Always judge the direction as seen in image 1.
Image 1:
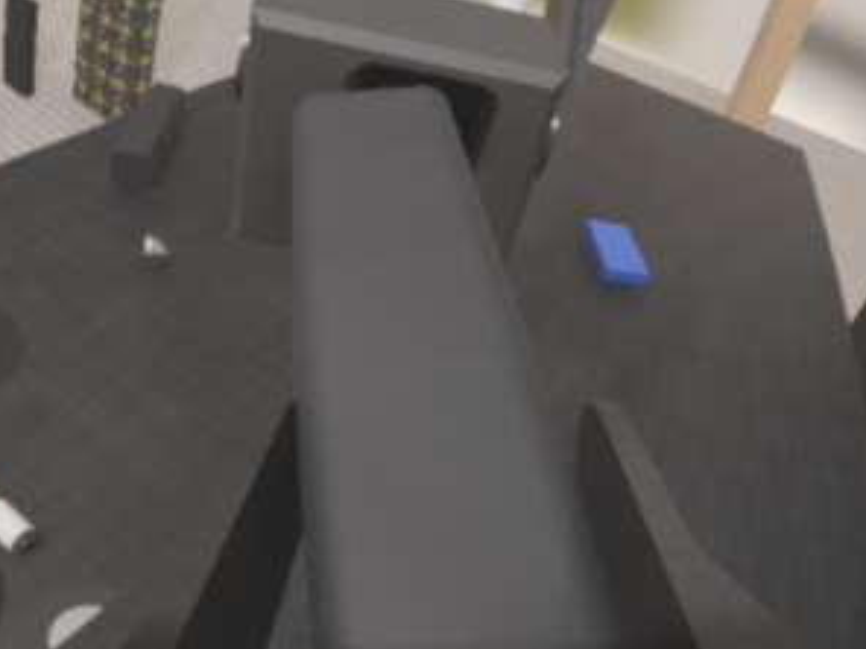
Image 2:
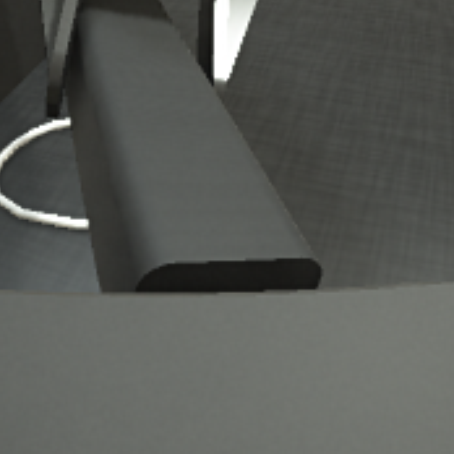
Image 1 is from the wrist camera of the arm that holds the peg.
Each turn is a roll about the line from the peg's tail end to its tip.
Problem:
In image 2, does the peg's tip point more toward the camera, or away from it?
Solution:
Toward
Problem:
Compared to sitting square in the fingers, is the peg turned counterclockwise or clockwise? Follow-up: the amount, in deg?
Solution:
1 degree clockwise
